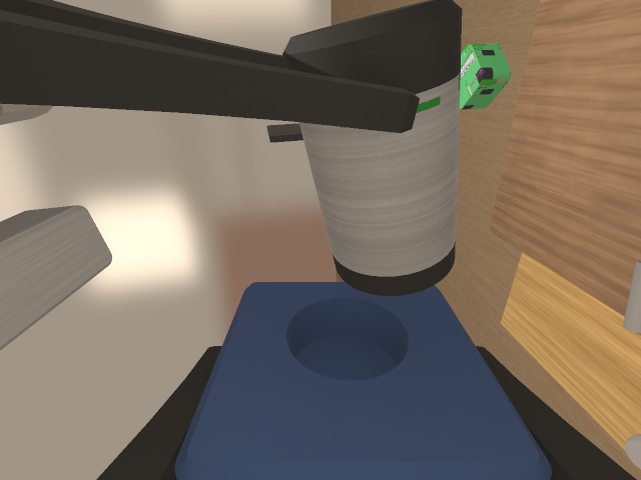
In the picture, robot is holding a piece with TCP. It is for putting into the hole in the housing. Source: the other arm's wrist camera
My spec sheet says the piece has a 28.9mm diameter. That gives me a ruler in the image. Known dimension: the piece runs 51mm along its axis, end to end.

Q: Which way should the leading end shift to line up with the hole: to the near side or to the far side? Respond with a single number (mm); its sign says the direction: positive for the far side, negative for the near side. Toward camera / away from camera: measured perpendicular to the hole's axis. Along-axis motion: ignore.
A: -3.7

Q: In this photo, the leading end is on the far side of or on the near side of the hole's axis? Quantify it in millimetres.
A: far side, 3.7 mm

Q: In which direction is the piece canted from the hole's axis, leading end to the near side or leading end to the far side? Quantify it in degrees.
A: far side, 13°

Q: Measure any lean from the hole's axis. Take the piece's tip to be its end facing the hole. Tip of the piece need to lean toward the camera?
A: Yes
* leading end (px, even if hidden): (392, 260)
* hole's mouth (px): (346, 331)
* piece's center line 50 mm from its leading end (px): (366, 25)
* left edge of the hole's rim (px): (288, 324)
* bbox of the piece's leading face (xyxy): [344, 231, 445, 295]
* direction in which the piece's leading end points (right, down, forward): [0.21, 0.80, 0.55]
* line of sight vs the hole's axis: 50°
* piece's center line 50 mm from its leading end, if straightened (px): (417, 23)
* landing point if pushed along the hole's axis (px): (385, 327)
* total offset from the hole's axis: 11.1 mm
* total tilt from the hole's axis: 16°
